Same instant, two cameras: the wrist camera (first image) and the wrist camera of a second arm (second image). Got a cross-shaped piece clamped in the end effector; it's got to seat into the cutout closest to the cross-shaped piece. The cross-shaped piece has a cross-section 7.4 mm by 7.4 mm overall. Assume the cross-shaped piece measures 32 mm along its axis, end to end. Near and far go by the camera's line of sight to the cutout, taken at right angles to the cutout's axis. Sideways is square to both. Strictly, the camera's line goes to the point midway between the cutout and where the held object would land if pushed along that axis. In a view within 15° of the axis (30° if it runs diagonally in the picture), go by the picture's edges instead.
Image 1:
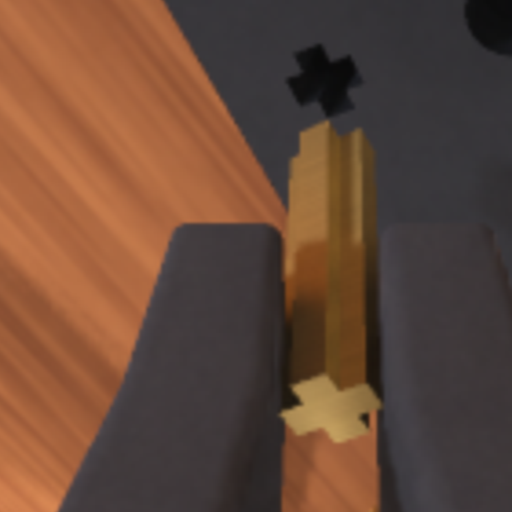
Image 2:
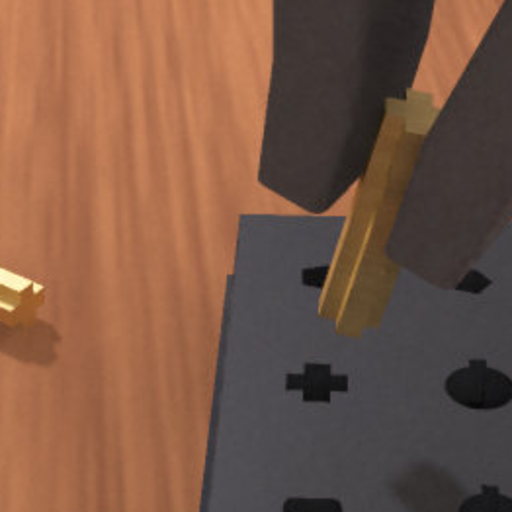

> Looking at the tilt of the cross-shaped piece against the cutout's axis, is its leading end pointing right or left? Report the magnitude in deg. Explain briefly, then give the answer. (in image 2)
Leading end at (348, 314)
30 mm back along its center line: (413, 129)
If it were straight, that would be at (356, 96)
The difference has a component of 56.8 px right
At about 9.13 px/mm, that's 56.8 / 9.13 = 6.2 mm
Its tail end leans asin(6.2 / 30) = 12° that way, so its leading end points left
So: 12 degrees left
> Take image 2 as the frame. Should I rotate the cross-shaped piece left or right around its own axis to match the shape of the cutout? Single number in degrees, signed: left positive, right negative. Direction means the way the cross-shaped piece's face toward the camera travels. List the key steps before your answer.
Across its leading end, its midline runs from (318, 308) to (378, 320)
Matched to the cutout, that would run from (318, 308) to (378, 319)
So it's rolled about 1° left
So: -1
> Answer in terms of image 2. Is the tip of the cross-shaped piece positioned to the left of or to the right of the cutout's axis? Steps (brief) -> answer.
Leading end at (348, 314), cutout at (316, 382)
Gap along the axis ≈ 12.6 mm
Pushed straight in, it lands at (345, 394)
Its miss has a component of 29.1 px right
Scale that way ≈ 7.94 px/mm
Offset = 29.1 / 7.94 = 3.7 mm
So: Right
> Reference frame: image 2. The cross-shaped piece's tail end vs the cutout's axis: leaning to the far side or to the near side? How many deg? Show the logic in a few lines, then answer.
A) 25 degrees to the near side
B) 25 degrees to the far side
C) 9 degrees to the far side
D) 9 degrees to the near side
If it were straight, the cross-shaped piece would be seen about 54° from end-on
It's seen about 45° from end-on
Its tail end leans 54 - 45 = 9° to the near side, so its leading end points to the far side
So: D
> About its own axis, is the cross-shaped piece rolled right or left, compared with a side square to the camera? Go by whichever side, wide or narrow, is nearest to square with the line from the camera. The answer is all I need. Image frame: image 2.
Right
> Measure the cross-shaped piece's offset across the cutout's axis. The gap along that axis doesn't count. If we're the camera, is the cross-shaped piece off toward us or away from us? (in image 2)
toward us
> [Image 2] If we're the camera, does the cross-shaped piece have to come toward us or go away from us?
away from us
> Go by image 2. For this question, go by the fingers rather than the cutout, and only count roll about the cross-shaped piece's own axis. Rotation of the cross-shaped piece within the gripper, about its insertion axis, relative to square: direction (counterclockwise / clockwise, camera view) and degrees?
counterclockwise, 28°
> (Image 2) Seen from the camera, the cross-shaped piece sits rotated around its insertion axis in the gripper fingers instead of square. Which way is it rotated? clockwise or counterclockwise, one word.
counterclockwise
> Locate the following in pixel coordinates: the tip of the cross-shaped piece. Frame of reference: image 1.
(332, 155)
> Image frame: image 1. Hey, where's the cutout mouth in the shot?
(324, 81)
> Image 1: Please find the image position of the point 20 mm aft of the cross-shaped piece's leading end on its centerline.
(331, 298)
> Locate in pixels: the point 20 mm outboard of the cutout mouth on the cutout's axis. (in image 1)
(265, 189)
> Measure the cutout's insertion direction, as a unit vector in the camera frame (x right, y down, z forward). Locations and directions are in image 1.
[0.31, -0.67, 0.67]
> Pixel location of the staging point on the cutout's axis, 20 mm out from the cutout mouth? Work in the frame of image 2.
(320, 252)
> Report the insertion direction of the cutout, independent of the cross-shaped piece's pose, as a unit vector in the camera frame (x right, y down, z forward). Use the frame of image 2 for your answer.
[0.00, 0.83, 0.55]
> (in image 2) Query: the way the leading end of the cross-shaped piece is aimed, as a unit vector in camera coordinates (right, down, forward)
[-0.20, 0.70, 0.68]
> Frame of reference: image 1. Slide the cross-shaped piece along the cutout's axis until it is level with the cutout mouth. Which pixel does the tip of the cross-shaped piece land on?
(365, 89)
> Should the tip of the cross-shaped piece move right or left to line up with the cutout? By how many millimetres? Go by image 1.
4.1 mm left
